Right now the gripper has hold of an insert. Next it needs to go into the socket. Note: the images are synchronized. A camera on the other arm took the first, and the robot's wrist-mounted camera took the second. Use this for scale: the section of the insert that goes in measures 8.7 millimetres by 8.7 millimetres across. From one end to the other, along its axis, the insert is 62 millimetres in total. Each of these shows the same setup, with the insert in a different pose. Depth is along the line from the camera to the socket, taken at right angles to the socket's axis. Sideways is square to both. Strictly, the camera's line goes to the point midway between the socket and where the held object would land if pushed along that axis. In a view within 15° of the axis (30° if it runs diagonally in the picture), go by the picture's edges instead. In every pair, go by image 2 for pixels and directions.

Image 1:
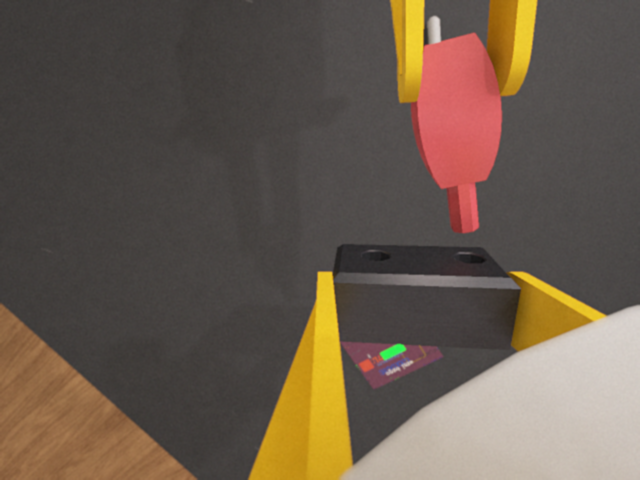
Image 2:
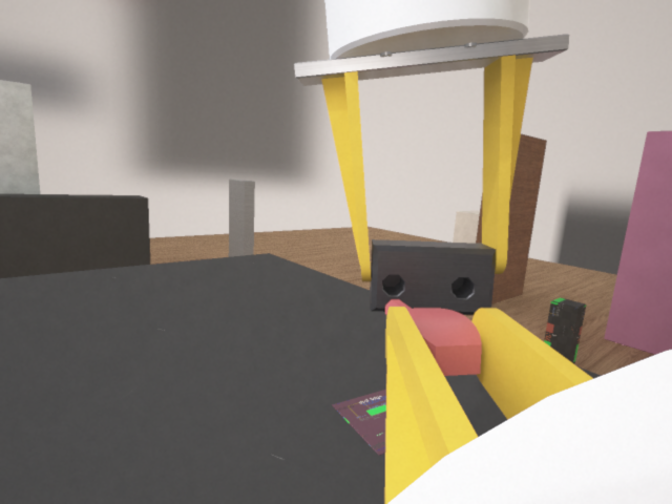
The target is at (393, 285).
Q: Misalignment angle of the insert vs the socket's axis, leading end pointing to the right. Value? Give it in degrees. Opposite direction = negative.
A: -12
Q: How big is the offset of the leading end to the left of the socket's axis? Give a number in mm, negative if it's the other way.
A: 3.1
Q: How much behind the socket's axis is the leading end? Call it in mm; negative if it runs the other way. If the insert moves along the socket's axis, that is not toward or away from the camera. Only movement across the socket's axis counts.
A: 8.5
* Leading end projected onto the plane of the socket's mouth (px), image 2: (393, 304)

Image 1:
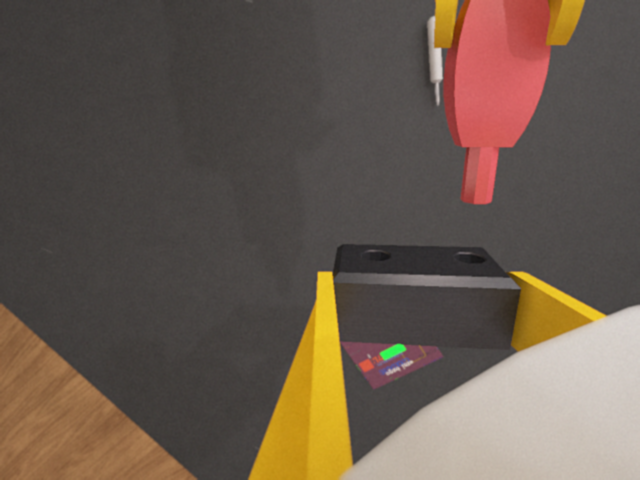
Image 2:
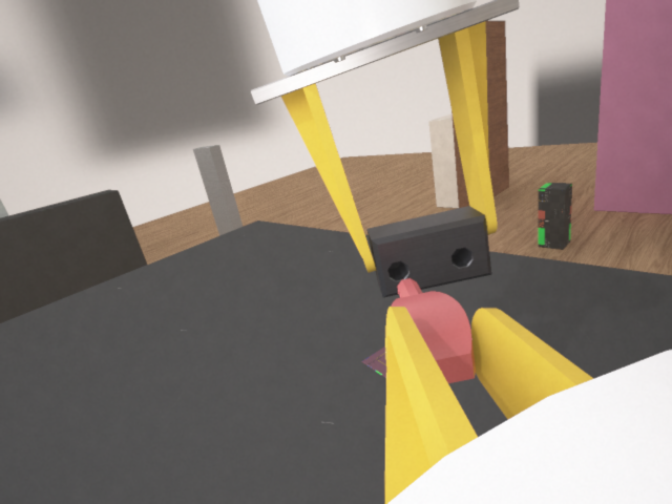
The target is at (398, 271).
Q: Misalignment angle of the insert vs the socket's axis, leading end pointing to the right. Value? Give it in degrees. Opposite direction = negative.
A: 0
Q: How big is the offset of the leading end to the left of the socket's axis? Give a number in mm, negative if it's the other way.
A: -0.4
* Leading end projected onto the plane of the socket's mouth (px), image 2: (399, 271)

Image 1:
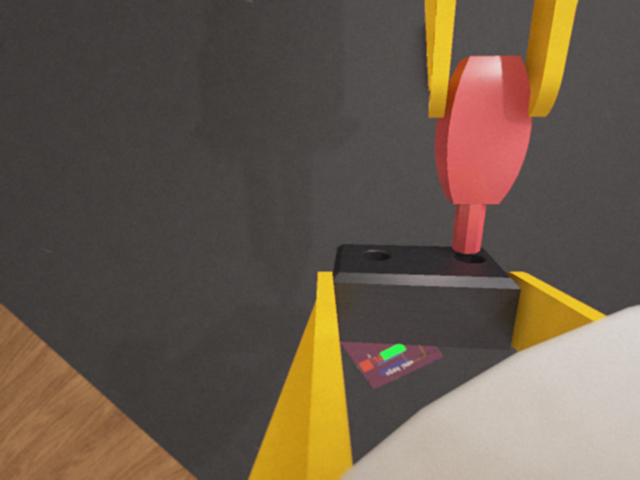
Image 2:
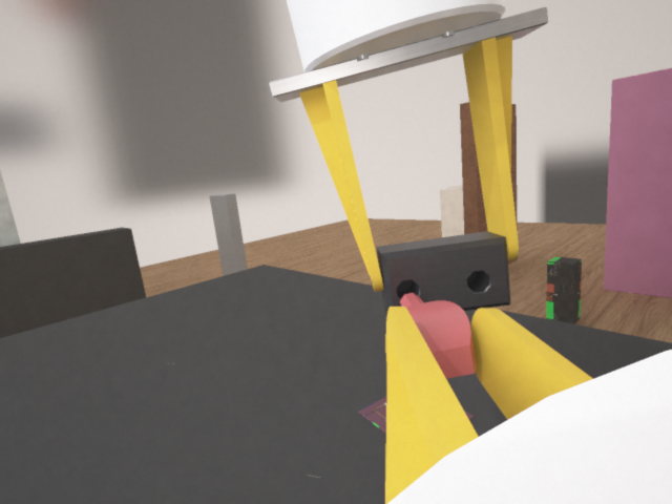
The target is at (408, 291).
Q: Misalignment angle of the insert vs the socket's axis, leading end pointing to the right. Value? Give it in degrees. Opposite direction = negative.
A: 0
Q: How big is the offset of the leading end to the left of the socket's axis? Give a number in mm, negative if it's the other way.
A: -0.9
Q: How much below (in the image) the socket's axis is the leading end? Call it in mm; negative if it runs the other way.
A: 4.9
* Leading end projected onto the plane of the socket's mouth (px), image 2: (409, 301)

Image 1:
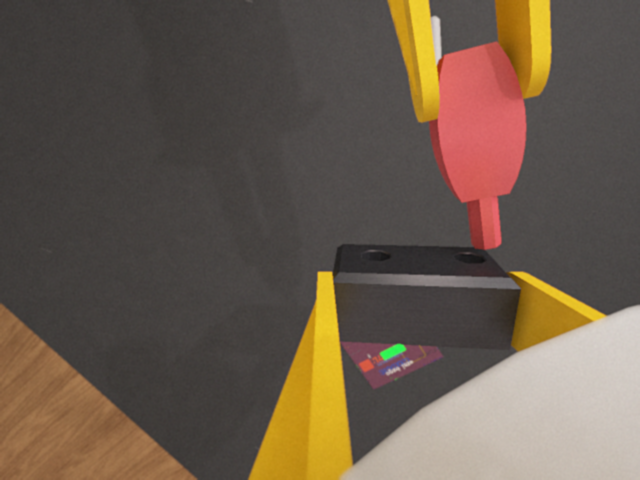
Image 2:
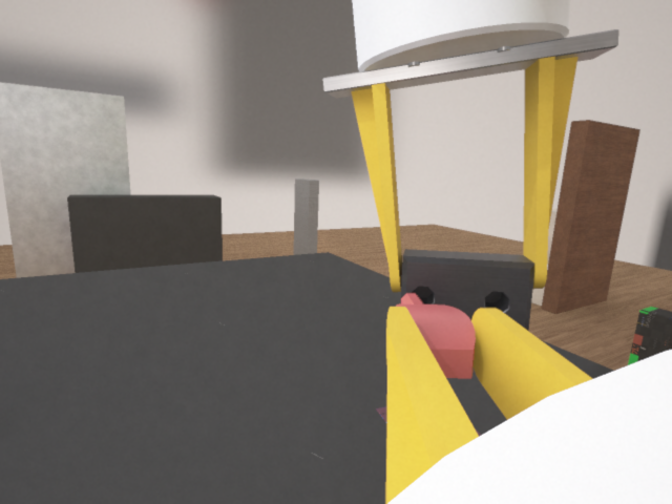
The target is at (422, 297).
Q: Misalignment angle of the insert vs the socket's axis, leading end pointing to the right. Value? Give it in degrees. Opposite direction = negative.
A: -12
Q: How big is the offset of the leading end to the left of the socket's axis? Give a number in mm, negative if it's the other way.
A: 5.4
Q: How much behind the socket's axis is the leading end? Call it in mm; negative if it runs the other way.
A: 1.7
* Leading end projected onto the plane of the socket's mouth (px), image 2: (410, 299)

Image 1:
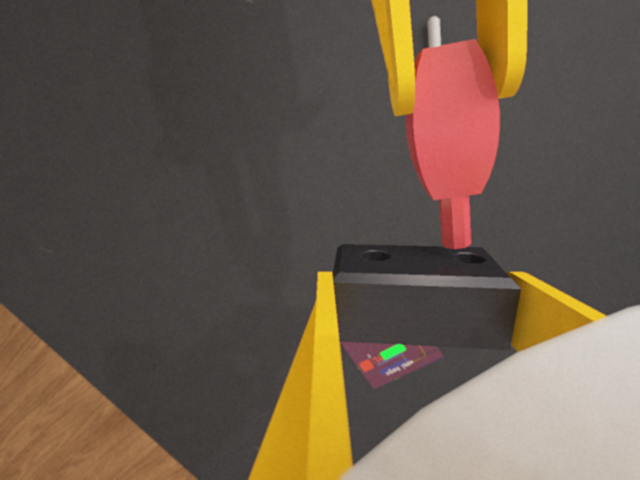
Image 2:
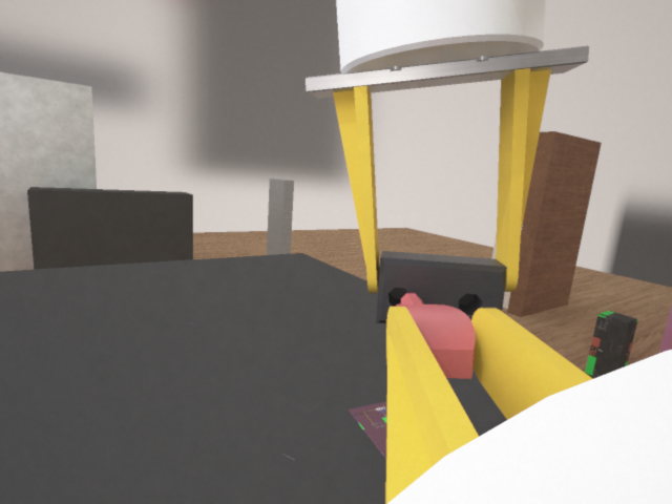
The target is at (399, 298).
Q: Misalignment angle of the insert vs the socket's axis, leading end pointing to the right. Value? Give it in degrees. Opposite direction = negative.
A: -9
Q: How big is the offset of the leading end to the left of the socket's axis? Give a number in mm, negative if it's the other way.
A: -5.0
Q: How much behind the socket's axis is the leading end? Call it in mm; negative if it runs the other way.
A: 0.6
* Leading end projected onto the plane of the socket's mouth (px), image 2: (410, 299)

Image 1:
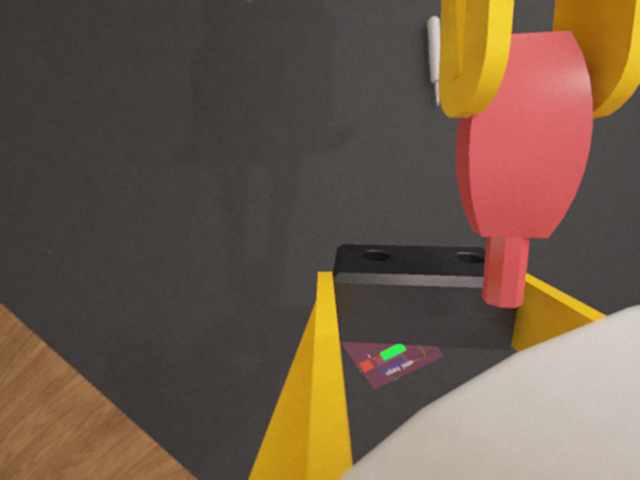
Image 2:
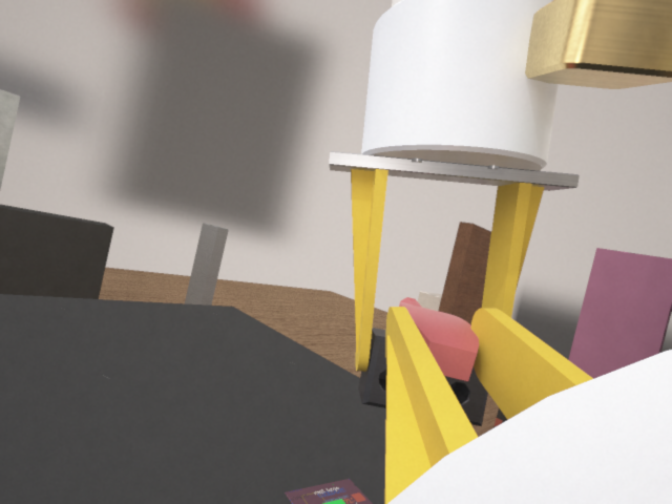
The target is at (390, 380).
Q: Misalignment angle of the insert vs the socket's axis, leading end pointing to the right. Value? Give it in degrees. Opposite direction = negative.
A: 1
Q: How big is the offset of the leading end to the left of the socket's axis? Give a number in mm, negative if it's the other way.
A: -8.2
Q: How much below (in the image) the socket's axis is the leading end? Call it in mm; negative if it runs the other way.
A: -33.8
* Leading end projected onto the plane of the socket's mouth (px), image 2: (407, 306)
